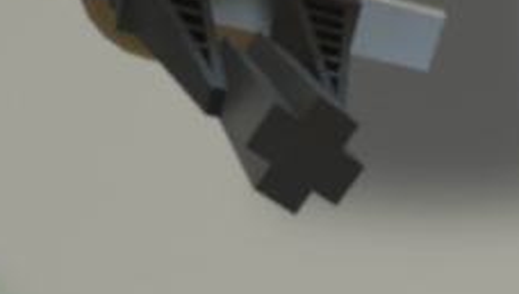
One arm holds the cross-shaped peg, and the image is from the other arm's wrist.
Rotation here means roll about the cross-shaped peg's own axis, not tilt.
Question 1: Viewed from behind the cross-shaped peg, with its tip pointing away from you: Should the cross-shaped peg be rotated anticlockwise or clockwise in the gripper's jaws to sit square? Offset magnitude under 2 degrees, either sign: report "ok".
clockwise
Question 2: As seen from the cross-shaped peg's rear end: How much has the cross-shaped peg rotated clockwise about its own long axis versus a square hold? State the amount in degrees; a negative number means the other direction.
-24.2
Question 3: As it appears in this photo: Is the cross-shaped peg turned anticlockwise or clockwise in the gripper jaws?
clockwise
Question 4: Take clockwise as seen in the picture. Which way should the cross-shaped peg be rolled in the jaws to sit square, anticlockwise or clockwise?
anticlockwise
